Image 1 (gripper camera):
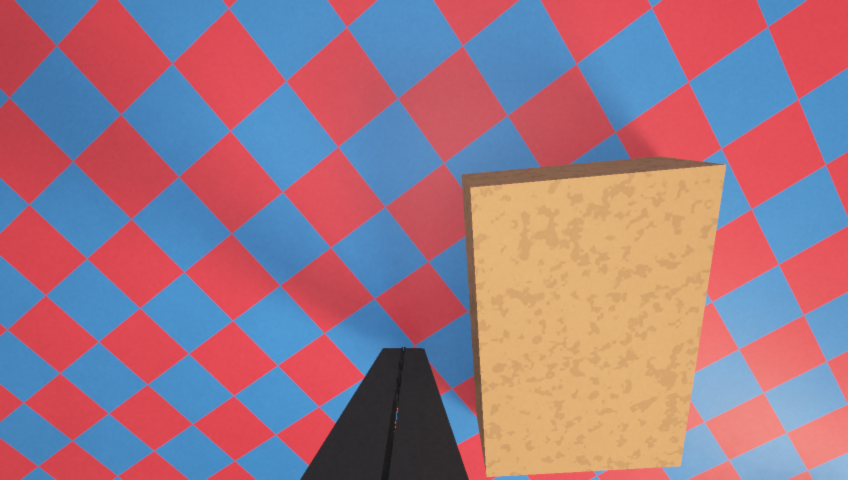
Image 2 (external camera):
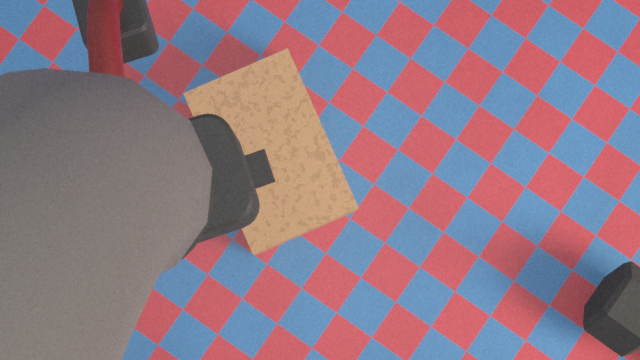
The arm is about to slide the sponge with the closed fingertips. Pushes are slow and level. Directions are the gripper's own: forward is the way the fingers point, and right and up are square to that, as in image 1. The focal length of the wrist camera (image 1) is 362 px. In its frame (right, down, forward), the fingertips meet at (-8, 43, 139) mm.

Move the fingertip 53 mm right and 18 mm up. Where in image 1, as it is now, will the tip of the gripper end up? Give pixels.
(547, 310)

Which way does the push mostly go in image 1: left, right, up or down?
right

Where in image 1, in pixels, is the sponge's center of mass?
(571, 320)

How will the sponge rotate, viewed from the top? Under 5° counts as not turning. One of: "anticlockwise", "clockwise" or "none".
none

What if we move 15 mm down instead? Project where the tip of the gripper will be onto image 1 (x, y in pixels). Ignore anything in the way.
(404, 384)
